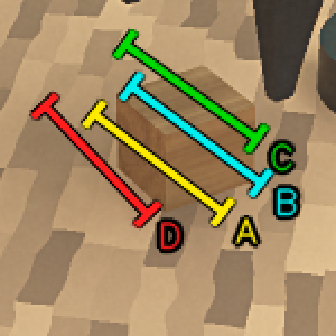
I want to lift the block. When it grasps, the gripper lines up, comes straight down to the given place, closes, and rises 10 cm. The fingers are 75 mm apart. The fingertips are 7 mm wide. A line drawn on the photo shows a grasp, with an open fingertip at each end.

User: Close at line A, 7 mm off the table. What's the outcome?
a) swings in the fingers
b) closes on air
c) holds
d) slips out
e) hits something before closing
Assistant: c
